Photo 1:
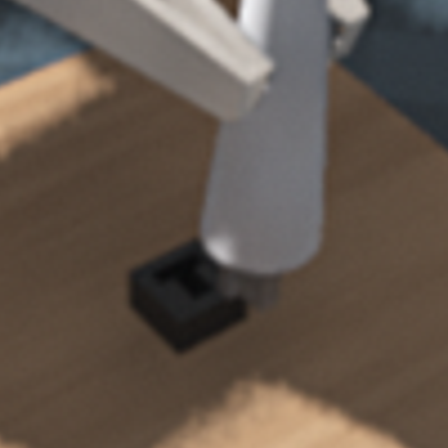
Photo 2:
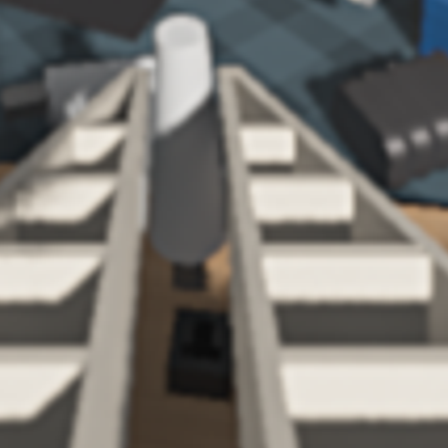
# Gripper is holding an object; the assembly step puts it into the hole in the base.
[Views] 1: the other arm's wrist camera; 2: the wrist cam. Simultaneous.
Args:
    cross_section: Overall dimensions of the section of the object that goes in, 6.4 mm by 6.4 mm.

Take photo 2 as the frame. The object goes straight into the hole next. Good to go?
No. Tilt the object's rear end 2° to the right, pivoting on its tip. Move the object 2 mm to the right and 10 mm toward the viewer. Then guide it straight in.

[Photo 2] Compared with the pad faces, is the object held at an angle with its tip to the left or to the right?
Right
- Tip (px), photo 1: (253, 295)
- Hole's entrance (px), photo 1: (188, 278)
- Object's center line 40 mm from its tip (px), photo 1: (282, 42)
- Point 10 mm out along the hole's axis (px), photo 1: (190, 222)
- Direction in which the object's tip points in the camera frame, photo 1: [-0.04, 0.67, 0.75]
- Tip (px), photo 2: (191, 276)
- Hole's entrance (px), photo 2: (202, 339)
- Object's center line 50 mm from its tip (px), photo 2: (181, 44)
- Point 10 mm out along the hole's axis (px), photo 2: (203, 295)
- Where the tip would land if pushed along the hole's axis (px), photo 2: (191, 288)
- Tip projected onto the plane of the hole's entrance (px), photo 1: (252, 311)

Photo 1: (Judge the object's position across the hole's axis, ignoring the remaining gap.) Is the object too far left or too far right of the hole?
right

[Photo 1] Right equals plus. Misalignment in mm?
8 mm
